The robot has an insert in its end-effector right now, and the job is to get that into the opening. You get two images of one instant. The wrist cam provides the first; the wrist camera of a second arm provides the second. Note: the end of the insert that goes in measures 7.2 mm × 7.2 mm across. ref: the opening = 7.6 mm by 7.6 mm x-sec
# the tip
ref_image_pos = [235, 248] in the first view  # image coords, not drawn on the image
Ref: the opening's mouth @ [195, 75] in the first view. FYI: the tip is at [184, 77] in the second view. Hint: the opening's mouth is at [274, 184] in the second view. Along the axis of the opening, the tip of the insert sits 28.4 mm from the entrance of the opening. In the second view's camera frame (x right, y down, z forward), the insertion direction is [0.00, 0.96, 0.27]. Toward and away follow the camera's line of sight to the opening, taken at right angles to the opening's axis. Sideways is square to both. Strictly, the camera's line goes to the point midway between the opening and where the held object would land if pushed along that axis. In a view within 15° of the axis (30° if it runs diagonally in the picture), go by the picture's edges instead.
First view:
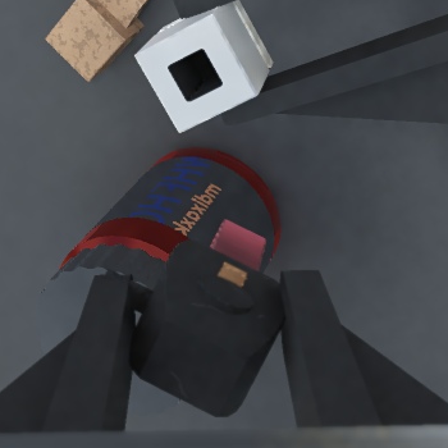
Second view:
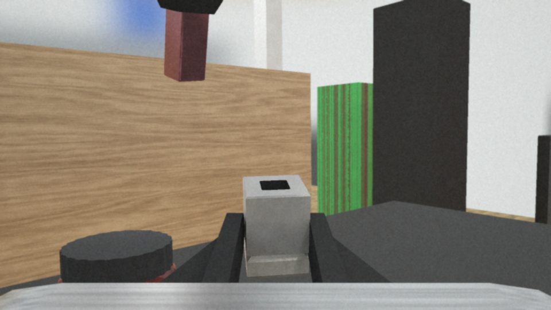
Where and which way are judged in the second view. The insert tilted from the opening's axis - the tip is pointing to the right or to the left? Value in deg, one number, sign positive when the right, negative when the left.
-7
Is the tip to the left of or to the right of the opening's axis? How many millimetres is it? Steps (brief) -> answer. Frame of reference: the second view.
Tip at [184, 77], opening at [274, 184]
Gap along the axis ≈ 28.4 mm
Pushed straight in, it lands at [190, 190]
Its miss has a component of 83.9 px to the left
Scale that way ≈ 3.84 px/mm
Offset = 83.9 / 3.84 = 21.8 mm
So: left, 21.8 mm
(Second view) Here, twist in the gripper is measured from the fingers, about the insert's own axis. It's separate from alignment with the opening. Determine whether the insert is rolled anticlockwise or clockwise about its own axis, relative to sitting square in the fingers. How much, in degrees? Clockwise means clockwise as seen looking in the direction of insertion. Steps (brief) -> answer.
Across its tip, its midline runs from [170, 78] to [197, 77]
Square in the fingers, that would run from [176, 80] to [192, 75]
So it's rolled about 26° clockwise
So: clockwise, 26°
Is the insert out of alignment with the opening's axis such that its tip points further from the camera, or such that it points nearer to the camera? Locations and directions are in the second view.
further
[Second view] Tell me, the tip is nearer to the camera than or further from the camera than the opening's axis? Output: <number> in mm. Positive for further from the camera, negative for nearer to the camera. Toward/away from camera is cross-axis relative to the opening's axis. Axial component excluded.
-1.7
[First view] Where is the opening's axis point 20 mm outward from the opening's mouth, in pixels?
[169, 111]
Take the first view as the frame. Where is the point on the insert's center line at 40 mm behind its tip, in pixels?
[194, 362]
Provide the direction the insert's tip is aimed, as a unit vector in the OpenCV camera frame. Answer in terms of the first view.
[0.17, -0.18, 0.97]
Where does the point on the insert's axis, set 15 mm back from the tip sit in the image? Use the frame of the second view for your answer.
[187, 11]
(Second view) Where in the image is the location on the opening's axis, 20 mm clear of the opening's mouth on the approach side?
[274, 110]
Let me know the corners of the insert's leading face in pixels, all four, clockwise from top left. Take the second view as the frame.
[163, 75], [189, 74], [205, 80], [179, 82]
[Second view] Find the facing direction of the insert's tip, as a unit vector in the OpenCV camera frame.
[-0.13, 0.92, 0.36]
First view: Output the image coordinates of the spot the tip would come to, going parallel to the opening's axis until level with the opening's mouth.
[261, 177]
